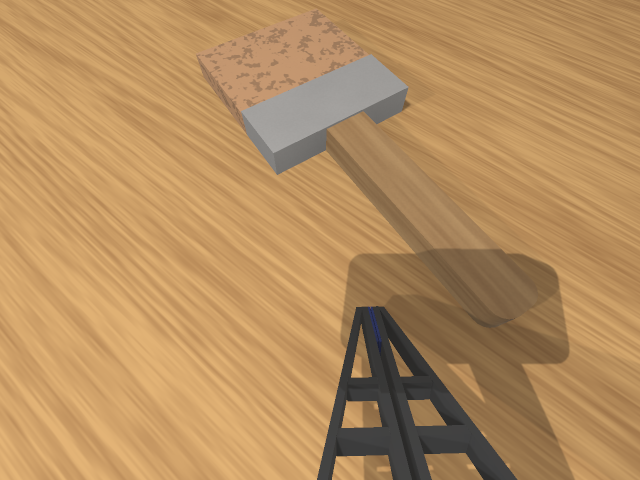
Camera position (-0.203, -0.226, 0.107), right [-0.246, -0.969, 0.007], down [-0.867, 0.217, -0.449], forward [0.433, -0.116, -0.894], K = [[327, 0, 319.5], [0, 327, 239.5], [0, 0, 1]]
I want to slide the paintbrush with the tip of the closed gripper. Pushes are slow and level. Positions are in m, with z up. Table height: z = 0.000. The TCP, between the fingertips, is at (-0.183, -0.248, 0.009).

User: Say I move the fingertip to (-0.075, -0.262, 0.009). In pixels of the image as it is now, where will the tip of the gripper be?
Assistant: (324, 74)

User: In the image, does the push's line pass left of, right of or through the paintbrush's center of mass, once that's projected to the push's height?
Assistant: Through it

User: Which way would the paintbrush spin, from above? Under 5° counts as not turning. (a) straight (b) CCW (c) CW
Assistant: a
